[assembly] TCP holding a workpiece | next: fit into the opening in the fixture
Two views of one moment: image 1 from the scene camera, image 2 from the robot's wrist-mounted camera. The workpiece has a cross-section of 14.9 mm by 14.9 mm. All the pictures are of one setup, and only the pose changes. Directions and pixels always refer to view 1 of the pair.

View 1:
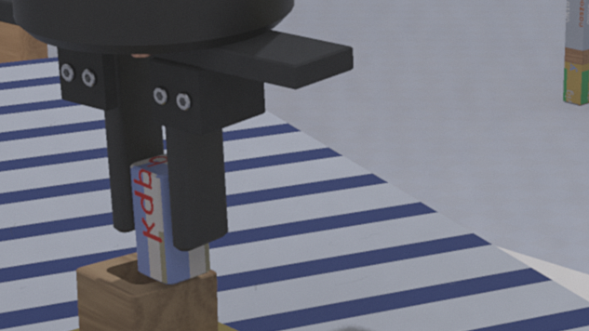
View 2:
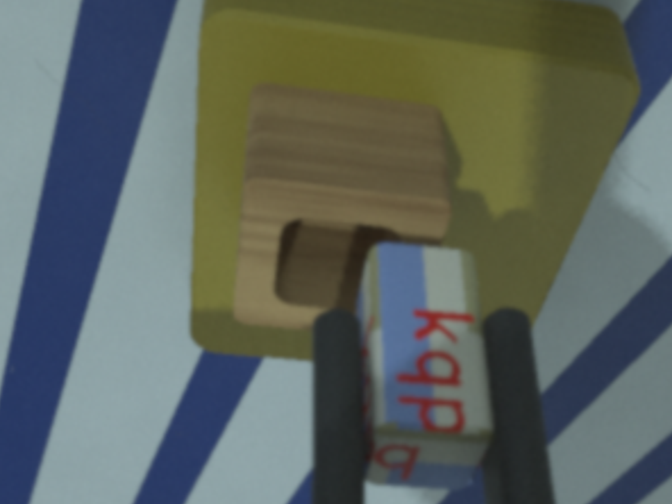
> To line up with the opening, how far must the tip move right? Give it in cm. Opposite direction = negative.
-0.7
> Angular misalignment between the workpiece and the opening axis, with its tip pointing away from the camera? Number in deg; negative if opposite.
2
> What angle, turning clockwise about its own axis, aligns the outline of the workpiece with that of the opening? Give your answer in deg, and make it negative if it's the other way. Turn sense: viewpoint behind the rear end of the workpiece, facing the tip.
1
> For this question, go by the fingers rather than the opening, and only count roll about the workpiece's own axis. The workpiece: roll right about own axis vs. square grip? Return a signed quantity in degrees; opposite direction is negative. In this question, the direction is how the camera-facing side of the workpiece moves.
-8
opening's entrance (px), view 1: [146, 270]
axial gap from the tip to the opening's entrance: 0.2 cm

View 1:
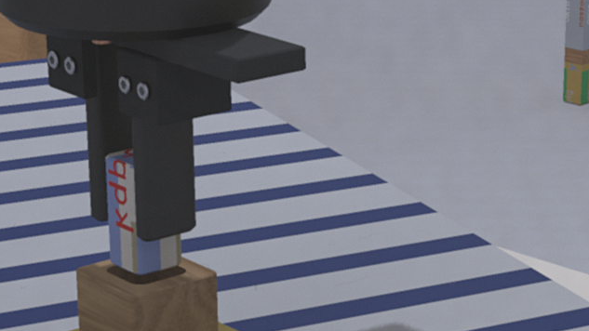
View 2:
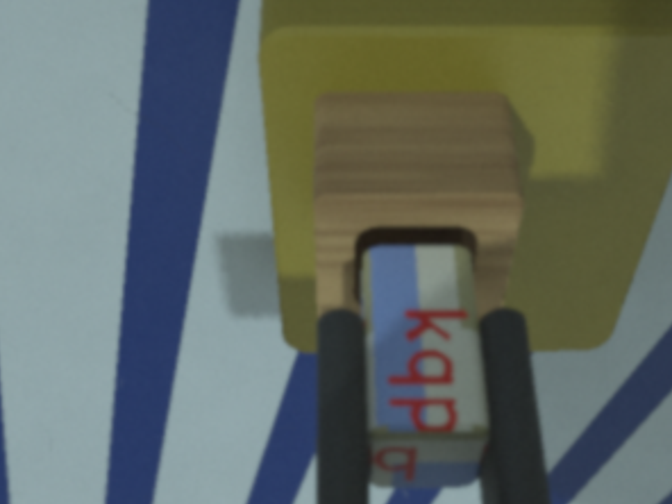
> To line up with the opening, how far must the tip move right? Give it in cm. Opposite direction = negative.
0.0
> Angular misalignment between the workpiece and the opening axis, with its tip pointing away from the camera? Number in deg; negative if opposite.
0
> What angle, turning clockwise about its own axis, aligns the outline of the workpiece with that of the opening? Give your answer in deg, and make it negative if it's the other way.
0
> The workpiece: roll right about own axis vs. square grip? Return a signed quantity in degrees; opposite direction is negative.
0
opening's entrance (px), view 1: [146, 270]
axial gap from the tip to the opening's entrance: 0.2 cm

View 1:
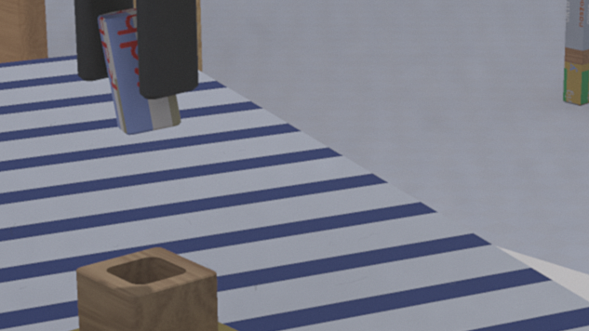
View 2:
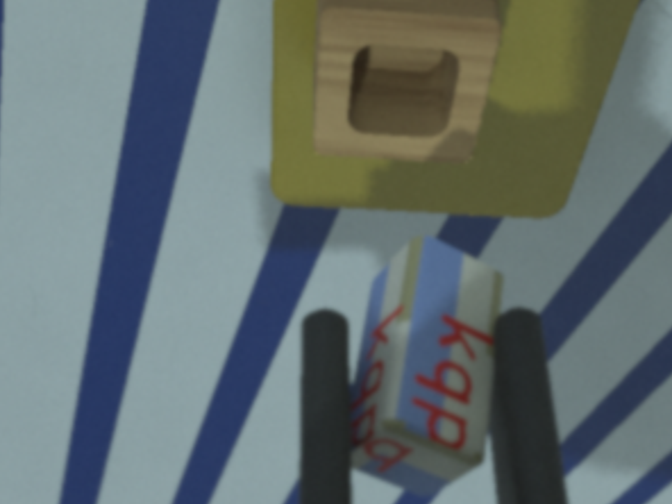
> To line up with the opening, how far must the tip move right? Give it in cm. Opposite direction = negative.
-0.2
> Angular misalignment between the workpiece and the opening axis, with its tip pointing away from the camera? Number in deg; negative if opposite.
-6
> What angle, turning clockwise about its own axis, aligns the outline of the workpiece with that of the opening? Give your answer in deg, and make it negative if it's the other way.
-24
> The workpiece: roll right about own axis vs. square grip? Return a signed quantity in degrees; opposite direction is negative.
-28
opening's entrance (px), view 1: [146, 270]
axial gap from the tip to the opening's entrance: 4.1 cm

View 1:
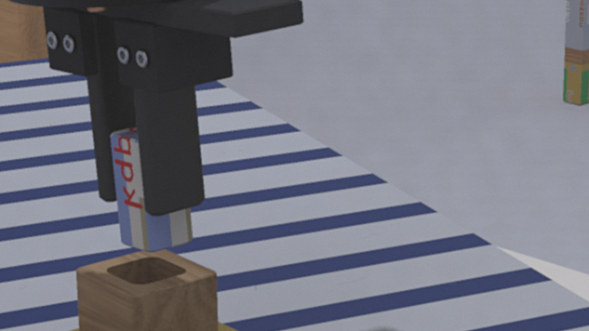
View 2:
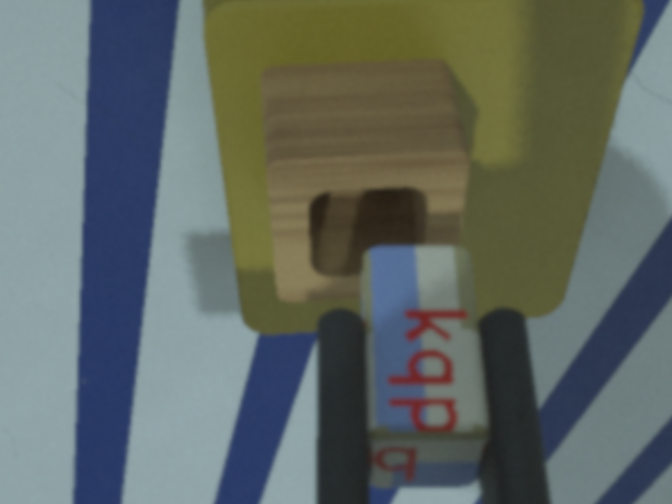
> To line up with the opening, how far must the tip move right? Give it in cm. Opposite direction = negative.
-0.3
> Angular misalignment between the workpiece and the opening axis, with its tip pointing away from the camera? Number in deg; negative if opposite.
-3
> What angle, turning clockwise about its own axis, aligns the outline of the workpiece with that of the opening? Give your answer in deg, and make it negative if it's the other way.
0
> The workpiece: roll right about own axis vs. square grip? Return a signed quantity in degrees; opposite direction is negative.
0
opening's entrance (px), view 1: [146, 270]
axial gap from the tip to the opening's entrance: 1.0 cm

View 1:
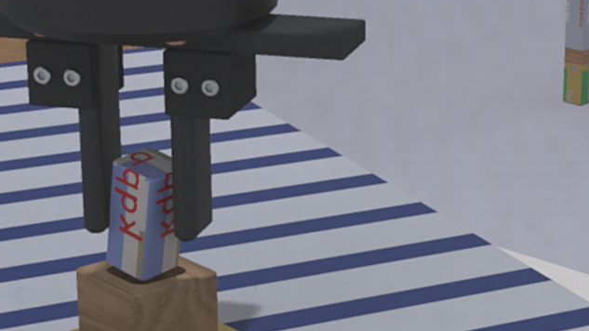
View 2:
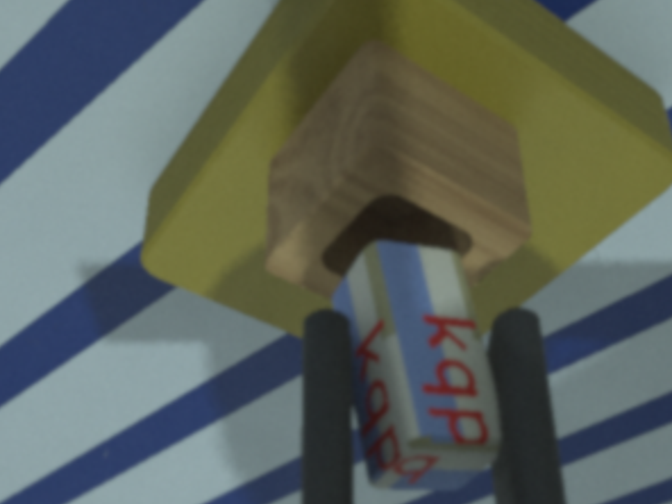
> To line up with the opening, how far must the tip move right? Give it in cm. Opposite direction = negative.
0.1
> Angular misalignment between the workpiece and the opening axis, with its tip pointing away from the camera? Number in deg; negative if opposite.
10
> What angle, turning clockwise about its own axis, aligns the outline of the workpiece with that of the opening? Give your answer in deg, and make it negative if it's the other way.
11
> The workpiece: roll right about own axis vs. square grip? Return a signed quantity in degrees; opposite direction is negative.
-24
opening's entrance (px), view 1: [146, 270]
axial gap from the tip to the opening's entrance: 0.3 cm
